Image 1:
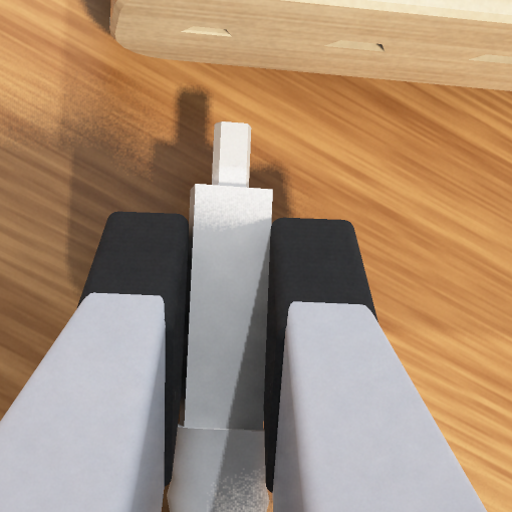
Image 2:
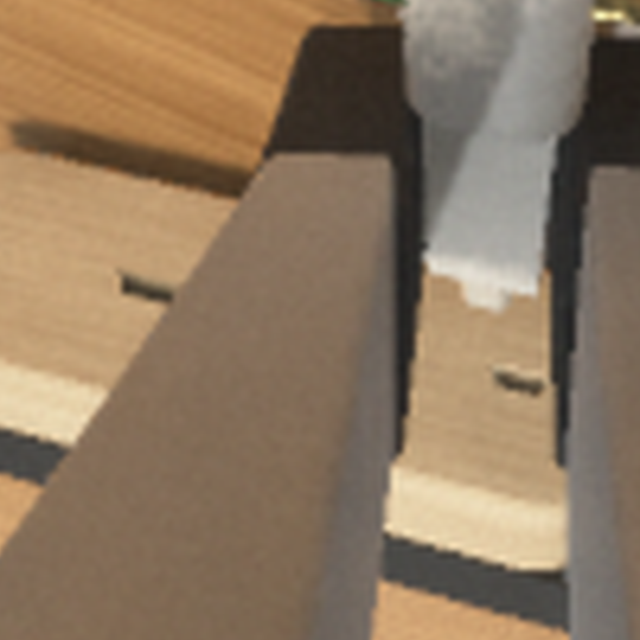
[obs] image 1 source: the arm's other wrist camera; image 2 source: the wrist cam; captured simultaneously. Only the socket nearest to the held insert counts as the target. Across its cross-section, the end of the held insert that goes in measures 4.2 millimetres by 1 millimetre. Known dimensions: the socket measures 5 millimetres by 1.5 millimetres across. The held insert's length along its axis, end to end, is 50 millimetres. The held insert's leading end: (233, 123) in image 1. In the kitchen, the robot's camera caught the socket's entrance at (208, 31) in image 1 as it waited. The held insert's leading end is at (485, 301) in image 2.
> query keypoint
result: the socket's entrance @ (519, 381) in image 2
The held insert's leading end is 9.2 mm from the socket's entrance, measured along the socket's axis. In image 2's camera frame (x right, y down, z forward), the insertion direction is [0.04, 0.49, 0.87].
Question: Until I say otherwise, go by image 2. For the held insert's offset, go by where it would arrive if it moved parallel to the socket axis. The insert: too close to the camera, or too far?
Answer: Too far
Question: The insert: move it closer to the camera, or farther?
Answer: Closer
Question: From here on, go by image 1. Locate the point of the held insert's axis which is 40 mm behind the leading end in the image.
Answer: (218, 492)
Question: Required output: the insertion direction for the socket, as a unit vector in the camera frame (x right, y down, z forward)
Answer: [0.05, -0.99, 0.09]
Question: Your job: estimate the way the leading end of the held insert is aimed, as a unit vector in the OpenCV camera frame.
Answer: [0.05, -0.99, 0.09]
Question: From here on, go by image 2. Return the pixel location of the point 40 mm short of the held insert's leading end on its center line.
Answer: (497, 21)
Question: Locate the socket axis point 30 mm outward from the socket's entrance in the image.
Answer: (536, 225)
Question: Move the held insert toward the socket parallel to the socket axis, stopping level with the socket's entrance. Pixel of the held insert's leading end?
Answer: (483, 344)
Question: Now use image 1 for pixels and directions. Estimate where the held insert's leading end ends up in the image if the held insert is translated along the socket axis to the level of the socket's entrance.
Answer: (237, 42)
